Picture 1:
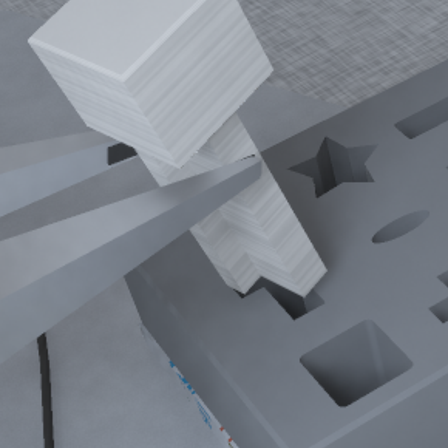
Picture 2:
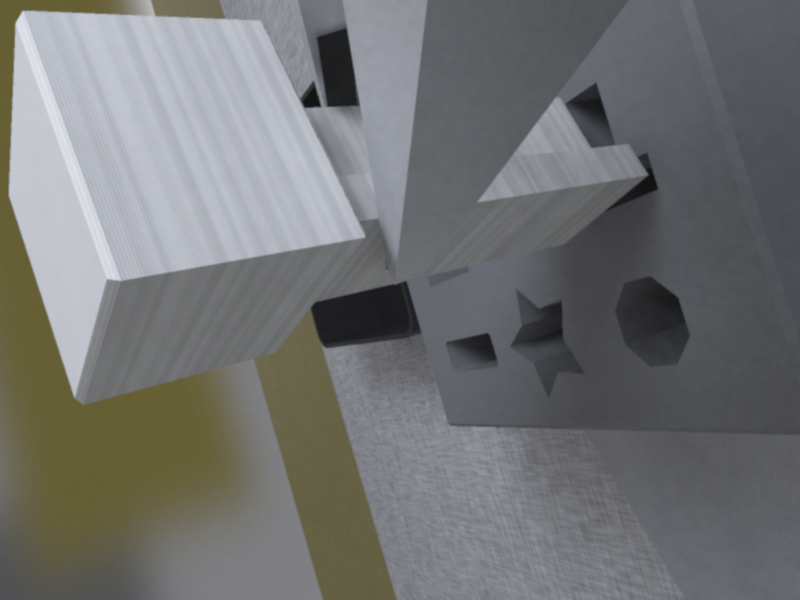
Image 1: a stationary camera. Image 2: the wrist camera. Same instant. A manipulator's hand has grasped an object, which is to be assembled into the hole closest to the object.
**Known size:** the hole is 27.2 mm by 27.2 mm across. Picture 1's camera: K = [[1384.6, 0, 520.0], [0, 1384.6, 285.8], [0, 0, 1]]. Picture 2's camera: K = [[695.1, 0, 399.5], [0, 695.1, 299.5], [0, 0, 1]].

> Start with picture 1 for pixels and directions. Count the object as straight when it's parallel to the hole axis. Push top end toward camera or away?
away
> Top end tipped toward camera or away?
toward
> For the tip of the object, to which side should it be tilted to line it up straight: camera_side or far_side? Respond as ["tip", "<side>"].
["tip", "camera_side"]
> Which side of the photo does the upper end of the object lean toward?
The left.
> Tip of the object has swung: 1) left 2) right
2
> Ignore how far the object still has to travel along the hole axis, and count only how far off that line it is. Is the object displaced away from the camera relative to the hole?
Yes
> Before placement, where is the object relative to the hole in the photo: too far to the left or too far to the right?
It's too far to the right.
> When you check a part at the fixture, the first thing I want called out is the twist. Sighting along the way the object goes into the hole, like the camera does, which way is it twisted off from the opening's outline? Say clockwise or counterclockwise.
counterclockwise
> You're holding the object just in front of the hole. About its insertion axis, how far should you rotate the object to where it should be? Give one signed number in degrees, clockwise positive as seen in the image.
+16.4°
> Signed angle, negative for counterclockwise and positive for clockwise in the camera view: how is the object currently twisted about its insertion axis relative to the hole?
-16.4°
